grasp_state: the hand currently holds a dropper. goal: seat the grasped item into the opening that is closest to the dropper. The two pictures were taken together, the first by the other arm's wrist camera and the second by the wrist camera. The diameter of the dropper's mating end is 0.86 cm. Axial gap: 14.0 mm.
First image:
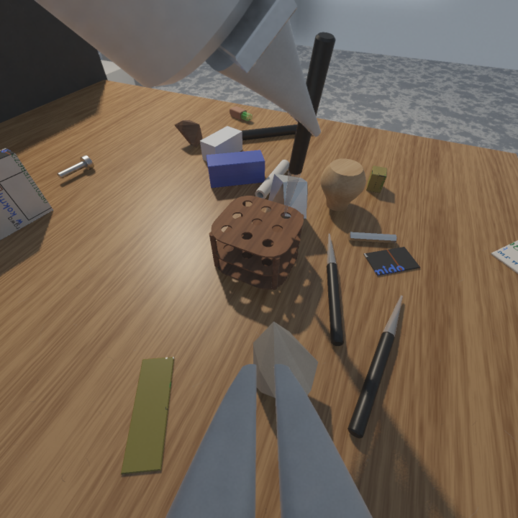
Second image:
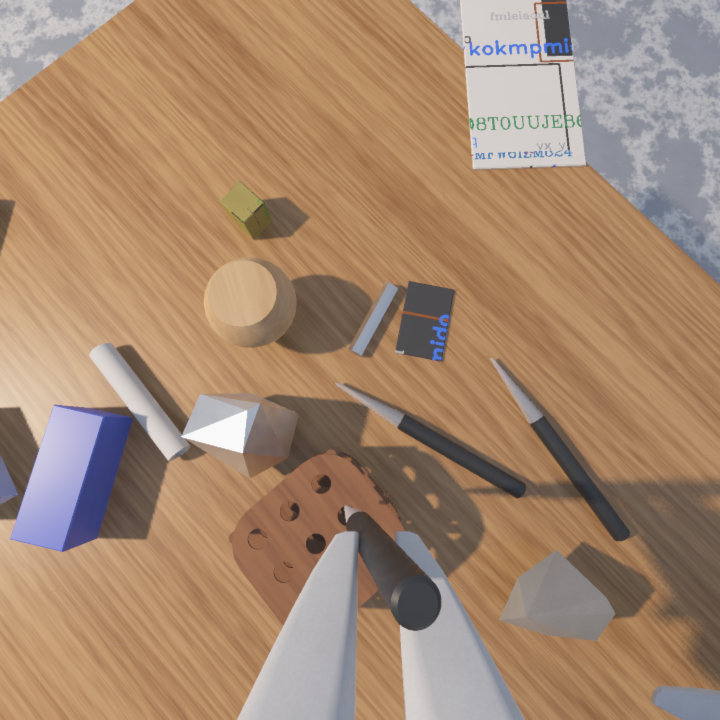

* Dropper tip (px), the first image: (285, 213)
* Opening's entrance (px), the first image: (277, 228)
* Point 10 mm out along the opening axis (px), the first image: (278, 219)
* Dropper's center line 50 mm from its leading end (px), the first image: (297, 159)
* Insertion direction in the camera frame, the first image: [-0.01, 0.66, 0.75]
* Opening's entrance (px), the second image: (347, 515)
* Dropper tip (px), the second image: (346, 507)
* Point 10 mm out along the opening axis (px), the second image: (346, 520)
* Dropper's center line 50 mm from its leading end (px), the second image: (363, 530)
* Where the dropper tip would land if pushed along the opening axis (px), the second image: (347, 502)
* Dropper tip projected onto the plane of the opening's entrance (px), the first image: (283, 226)
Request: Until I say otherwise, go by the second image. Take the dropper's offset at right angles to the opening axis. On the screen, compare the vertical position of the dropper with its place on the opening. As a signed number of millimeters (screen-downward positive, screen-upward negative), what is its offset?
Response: -6.0 mm
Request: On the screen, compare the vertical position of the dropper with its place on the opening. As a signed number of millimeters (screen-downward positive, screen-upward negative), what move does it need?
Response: +6.0 mm
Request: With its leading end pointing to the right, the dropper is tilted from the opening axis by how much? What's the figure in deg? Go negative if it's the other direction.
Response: -9
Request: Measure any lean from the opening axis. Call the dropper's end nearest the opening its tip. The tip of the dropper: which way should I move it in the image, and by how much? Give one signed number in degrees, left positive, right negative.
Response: -9°
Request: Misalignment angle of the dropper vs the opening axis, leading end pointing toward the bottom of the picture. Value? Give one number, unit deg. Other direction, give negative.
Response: 1
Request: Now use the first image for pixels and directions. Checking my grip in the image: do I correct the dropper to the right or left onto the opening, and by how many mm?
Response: Left, 5.2 mm
